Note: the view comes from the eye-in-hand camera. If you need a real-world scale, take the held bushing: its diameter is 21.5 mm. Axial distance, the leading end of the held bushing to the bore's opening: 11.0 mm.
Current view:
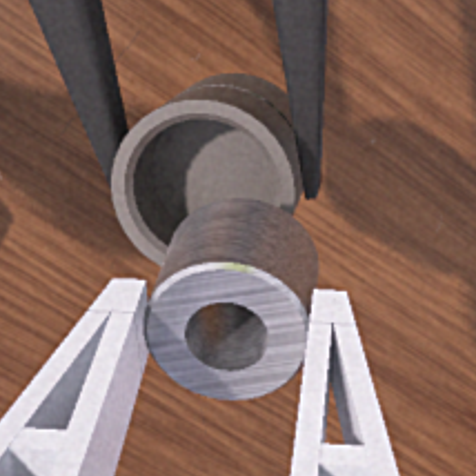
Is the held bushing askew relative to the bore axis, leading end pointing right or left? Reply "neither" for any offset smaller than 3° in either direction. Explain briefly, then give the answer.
Leading end at [243, 265]
10 mm back along its center line: [234, 303]
If it were straight, that would be at [232, 288]
The difference has a component of 1.8 px right
At about 7.45 px/mm, that's 1.8 / 7.45 = 0.2 mm
Its rear end leans asin(0.2 / 10) = 1° that way, so its leading end points left
=> neither
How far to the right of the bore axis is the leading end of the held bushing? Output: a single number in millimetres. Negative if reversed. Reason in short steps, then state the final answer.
Leading end at [243, 265], bore at [202, 191]
Gap along the axis ≈ 11.0 mm
Pushed straight in, it lands at [255, 242]
Its miss has a component of 50.3 px right
Scale that way ≈ 6.54 px/mm
Offset = 50.3 / 6.54 = 7.7 mm
=> 7.7
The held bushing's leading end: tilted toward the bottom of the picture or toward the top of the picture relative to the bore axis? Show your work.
Leading end at [243, 265]
10 mm back along its center line: [234, 303]
If it were straight, that would be at [232, 288]
The difference has a component of 15.8 px toward the bottom of the picture
At about 7.05 px/mm, that's 15.8 / 7.05 = 2.2 mm
Its rear end leans asin(2.2 / 10) = 13° that way, so its leading end points toward the top of the picture
=> Up
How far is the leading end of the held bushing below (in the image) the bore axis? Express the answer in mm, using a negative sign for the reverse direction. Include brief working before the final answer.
Leading end at [243, 265], bore at [202, 191]
Gap along the axis ≈ 11.0 mm
Pushed straight in, it lands at [255, 242]
Its miss has a component of 50.8 px toward the bottom of the picture
Scale that way ≈ 6.34 px/mm
Offset = 50.8 / 6.34 = 8.0 mm
=> 8.0
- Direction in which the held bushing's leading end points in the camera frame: [0.00, -0.49, 0.87]
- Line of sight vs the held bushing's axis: 32°
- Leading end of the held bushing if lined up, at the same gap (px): [187, 210]
